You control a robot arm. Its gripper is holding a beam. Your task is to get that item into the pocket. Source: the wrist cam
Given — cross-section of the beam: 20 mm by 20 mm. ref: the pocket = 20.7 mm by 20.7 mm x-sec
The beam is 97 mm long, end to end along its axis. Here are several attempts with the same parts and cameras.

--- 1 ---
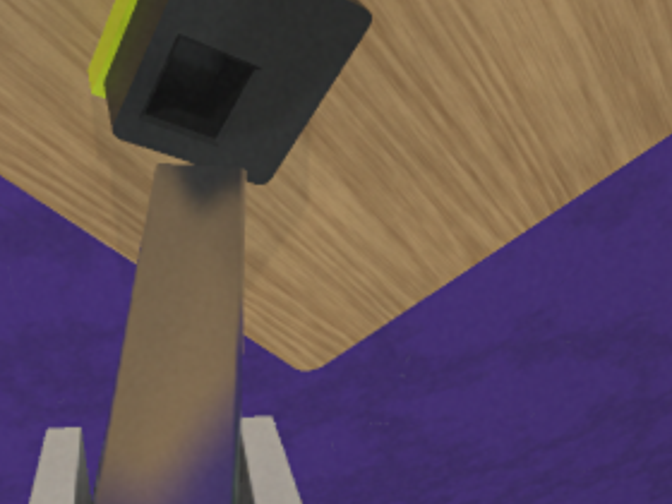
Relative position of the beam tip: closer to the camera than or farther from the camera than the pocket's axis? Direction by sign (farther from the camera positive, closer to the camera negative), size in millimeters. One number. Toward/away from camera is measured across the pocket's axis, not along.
9.4

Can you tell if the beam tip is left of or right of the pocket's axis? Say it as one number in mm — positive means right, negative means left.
-8.8
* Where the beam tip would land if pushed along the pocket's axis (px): (178,138)
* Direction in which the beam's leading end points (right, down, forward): [0.08, -0.71, 0.70]

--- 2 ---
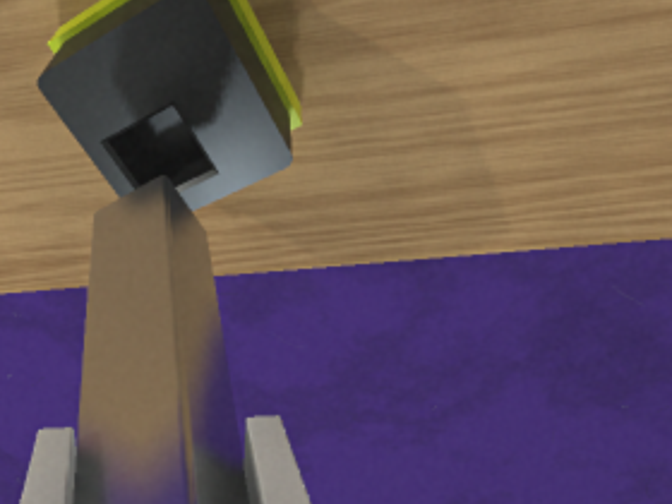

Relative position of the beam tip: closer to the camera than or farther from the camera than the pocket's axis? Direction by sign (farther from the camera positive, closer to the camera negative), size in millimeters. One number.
1.6

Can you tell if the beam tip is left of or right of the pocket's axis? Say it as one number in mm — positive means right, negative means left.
2.0
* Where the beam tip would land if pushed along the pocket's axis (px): (166,164)
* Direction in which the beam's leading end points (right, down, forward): [-0.06, -0.63, 0.77]

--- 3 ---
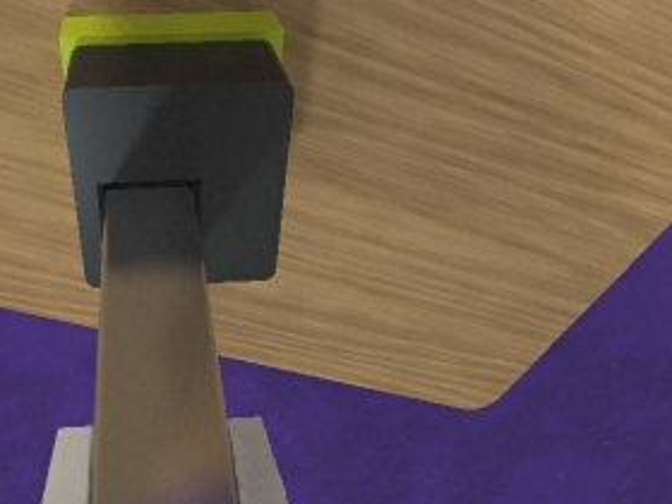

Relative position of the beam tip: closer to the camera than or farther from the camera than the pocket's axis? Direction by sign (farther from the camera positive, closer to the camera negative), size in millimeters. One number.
0.0

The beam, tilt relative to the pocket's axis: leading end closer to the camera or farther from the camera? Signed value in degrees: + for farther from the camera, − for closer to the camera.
0

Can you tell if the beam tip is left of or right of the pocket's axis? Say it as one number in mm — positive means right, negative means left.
0.0
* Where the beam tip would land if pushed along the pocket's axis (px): (150,224)
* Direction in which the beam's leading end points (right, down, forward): [-0.06, -0.63, 0.77]
